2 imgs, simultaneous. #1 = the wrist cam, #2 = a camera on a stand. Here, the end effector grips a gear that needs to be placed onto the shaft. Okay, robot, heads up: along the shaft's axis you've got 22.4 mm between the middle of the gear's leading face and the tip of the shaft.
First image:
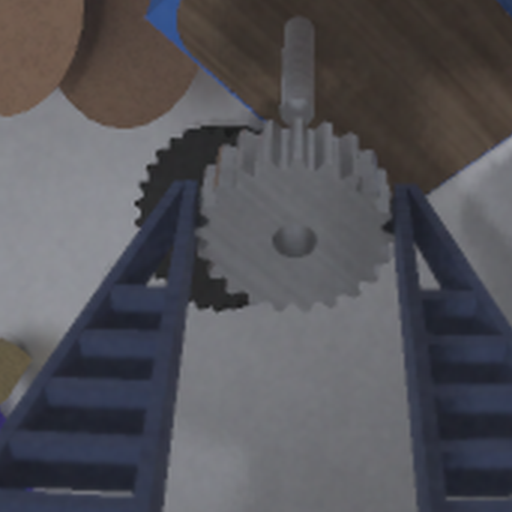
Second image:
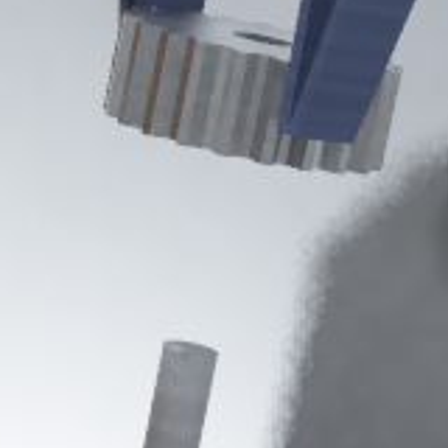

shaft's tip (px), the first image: (297, 112)
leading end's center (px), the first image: (295, 197)
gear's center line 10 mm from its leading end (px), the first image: (294, 239)
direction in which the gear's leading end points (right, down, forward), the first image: [-0.01, -0.63, 0.77]
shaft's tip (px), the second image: (190, 348)
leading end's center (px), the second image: (243, 138)
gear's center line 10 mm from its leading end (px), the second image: (262, 42)
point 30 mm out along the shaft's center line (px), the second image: (246, 64)
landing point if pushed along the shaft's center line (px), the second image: (201, 348)
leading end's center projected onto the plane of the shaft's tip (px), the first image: (297, 119)
